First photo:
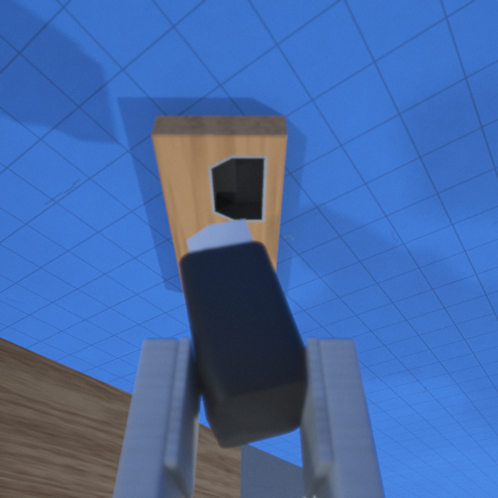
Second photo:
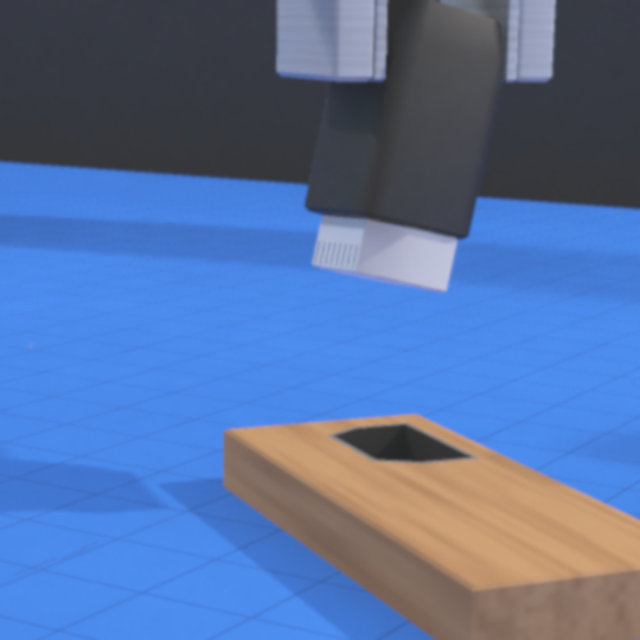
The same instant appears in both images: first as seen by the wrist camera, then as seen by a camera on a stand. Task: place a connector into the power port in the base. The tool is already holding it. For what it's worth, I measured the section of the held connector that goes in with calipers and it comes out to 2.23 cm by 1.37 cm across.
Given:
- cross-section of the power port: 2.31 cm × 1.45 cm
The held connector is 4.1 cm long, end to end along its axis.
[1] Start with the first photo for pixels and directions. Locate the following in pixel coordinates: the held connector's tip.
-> [218, 257]
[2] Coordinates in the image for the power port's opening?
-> [238, 191]
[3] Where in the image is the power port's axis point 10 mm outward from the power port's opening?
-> [237, 215]
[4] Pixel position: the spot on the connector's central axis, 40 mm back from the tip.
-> [260, 414]
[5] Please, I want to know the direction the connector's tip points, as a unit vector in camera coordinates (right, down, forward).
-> [-0.24, -0.68, 0.70]
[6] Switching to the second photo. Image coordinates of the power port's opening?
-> [396, 443]
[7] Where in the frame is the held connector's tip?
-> [372, 278]
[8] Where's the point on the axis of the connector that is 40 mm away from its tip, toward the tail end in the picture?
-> [427, 17]
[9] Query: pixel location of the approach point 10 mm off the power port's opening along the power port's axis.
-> [398, 381]
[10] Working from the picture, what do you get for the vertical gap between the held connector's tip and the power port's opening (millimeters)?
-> 26.1 mm
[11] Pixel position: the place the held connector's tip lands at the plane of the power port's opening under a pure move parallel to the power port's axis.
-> [368, 444]
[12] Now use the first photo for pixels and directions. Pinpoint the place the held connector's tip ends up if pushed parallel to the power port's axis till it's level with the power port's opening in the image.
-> [222, 188]
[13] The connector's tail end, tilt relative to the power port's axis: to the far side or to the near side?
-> Near side
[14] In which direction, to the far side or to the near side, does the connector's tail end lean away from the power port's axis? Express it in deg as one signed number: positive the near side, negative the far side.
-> +5.2
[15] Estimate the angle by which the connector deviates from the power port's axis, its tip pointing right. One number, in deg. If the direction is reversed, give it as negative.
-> -13.4
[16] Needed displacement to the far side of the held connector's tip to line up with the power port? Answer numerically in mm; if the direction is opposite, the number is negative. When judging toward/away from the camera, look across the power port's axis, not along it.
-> +0.7
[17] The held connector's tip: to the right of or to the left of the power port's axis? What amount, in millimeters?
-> Left, 4.4 mm
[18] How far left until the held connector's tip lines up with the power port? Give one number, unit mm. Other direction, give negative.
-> -4.4
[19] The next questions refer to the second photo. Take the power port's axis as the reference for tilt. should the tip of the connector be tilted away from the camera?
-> yes
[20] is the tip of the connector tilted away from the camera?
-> no
